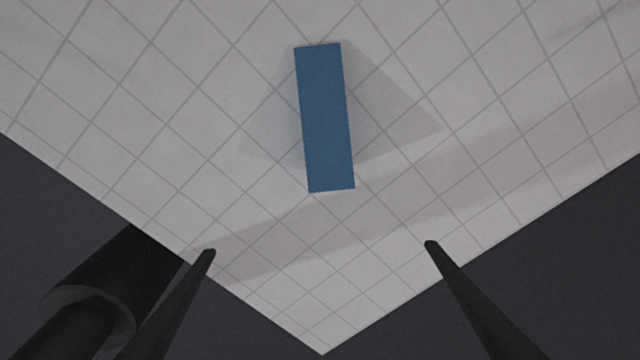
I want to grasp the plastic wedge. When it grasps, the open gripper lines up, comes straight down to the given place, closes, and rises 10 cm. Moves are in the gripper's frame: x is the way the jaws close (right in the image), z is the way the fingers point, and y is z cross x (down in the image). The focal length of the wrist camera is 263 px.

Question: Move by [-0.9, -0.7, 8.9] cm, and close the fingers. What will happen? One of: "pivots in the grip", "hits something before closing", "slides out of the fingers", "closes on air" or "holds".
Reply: holds

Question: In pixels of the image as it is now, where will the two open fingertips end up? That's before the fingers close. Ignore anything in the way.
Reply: [243, 167] and [366, 163]
